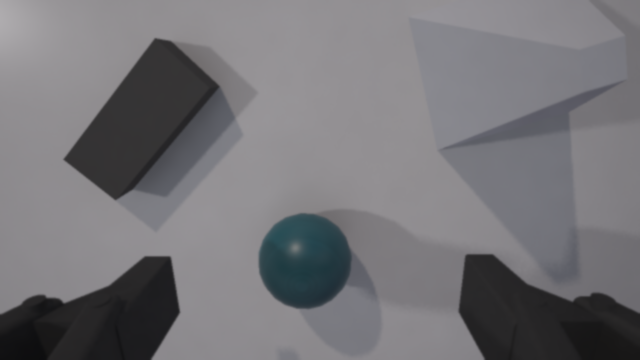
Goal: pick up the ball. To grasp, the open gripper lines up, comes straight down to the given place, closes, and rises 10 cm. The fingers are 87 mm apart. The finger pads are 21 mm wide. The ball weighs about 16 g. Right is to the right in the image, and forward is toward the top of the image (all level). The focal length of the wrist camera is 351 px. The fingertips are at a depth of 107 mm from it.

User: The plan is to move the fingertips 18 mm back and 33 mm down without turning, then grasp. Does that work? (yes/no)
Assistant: yes

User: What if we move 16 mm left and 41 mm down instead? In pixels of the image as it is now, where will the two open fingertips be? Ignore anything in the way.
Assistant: [177, 227] and [386, 226]

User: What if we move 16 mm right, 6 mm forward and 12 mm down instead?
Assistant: [235, 250] and [498, 248]

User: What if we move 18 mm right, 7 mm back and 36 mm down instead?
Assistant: [257, 249] and [471, 247]
